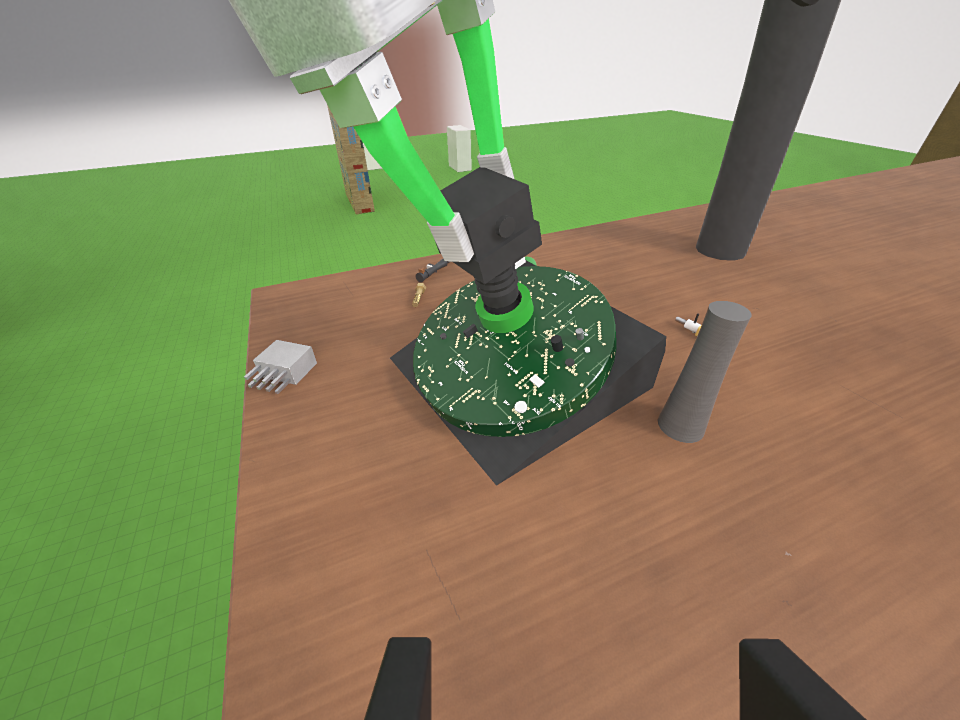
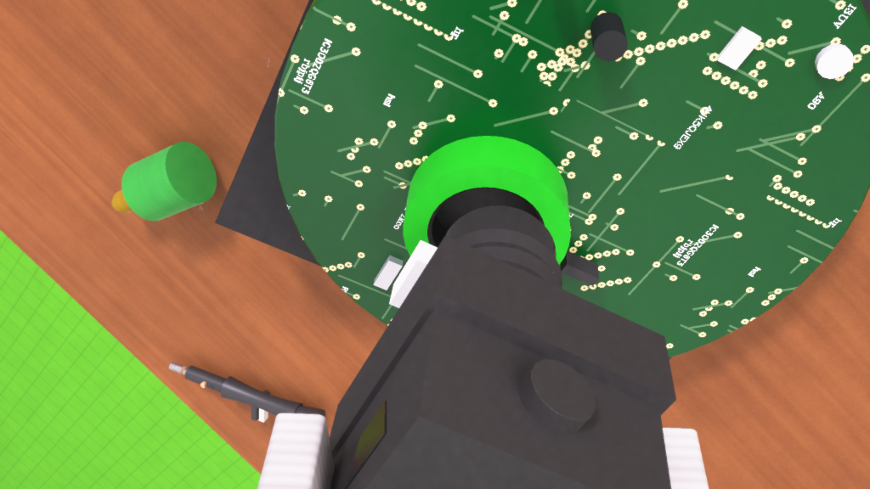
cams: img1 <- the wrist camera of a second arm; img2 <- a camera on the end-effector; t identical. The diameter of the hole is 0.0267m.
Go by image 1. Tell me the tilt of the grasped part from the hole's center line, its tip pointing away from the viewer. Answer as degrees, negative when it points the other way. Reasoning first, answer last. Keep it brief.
Tip at [500, 295]
50 mm back along its center line: [485, 235]
If it were straight, that would be at [479, 236]
The difference has a component of 0.8 px toward the viewer
At about 0.9 px/mm, that's 0.8 / 0.9 = 0.9 mm
Its back end leans asin(0.9 / 50) = 1° that way, so its tip points away from the viewer
Answer: 1
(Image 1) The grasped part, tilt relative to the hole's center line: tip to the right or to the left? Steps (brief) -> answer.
Tip at [500, 295]
50 mm back along its center line: [485, 235]
If it were straight, that would be at [479, 236]
The difference has a component of 5.6 px to the right
At about 1.65 px/mm, that's 5.6 / 1.65 = 3.4 mm
Its back end leans asin(3.4 / 50) = 4° that way, so its tip points to the left
Answer: Left
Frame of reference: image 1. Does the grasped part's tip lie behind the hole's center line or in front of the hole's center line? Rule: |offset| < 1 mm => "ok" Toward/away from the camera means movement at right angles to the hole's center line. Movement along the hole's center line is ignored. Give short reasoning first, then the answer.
Image 1: tip at [500, 295], hole at [502, 300]
Image 2: tip at [498, 250], hole at [486, 235]
Let g be the gap along the axis, d the offset away from image 1's camera, and s the offset to the right in image 1
s ≈ -0.2 mm
In image 1 it looks 3.6 mm out along the axis: 0.75 g + 0.66 d = 3.6
In image 2 it looks 3.1 mm across the axis (right is positive): -0.8 d - 0.6 s = 3.1
Solving: g = 8.1 mm, d = -3.7 mm
Answer: In front
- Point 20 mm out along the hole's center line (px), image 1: [495, 279]
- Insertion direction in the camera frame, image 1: [0.30, 0.62, 0.72]
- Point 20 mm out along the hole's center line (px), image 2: [484, 291]
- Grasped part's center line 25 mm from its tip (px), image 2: [494, 321]
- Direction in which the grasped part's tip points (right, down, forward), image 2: [0.10, -0.58, 0.80]
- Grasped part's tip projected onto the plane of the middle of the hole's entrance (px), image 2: [499, 229]
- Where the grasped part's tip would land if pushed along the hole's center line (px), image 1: [503, 303]
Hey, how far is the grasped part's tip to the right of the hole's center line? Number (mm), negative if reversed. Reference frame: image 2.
3.1
